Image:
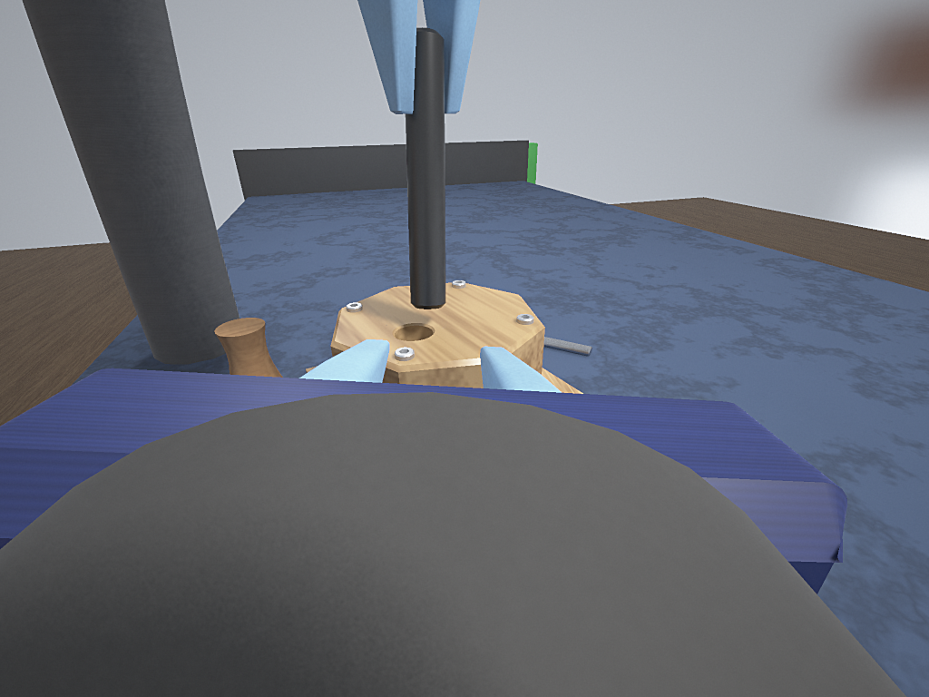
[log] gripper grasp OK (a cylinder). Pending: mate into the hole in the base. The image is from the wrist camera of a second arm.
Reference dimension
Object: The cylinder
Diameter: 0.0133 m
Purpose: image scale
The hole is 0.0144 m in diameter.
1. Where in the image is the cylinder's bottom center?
(428, 307)

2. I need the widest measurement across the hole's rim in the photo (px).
39

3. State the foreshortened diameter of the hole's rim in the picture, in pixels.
16

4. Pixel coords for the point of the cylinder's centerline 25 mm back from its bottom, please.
(427, 238)

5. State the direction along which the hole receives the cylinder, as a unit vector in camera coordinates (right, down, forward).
[0.02, 0.89, 0.46]

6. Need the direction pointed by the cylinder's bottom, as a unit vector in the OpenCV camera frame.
[0.00, 0.96, 0.26]

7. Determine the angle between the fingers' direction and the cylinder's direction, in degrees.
12

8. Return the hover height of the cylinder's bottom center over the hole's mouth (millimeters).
7.3

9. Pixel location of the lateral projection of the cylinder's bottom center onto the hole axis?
(412, 313)

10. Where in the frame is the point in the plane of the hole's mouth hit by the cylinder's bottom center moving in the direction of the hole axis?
(429, 324)

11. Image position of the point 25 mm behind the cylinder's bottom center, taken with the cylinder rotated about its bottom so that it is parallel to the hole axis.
(424, 240)

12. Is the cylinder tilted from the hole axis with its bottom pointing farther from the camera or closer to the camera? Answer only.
closer

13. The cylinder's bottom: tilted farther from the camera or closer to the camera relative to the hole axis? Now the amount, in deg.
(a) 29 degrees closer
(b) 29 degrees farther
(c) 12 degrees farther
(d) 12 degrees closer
d

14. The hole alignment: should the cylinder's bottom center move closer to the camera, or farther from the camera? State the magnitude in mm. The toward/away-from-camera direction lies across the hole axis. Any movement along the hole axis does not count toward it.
5.5 mm closer

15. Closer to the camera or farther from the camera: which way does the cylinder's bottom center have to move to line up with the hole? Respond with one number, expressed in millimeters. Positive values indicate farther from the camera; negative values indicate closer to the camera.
-5.5

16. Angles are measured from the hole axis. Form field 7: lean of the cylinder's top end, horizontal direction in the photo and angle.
Right, 3°
